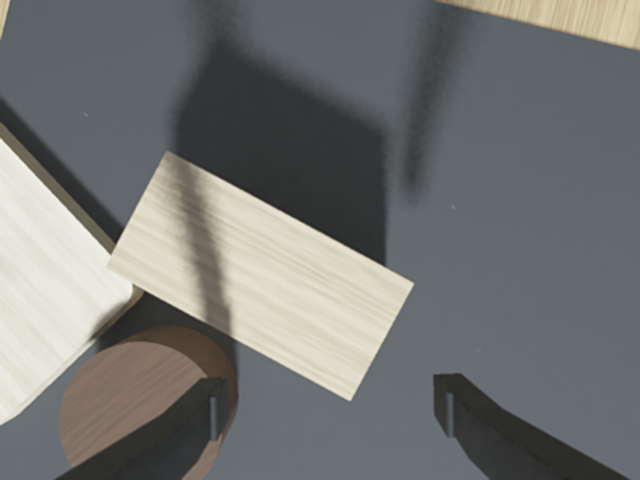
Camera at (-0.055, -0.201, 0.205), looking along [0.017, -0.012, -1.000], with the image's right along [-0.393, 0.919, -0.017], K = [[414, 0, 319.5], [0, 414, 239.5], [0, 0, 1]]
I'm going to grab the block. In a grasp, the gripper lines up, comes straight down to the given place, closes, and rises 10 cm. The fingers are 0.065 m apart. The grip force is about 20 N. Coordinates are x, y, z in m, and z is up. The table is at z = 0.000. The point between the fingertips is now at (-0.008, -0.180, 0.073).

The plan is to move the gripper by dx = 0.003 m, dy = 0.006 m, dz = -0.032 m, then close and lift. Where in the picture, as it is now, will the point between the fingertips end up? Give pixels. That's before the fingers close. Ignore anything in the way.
(341, 377)

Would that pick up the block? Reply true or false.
false
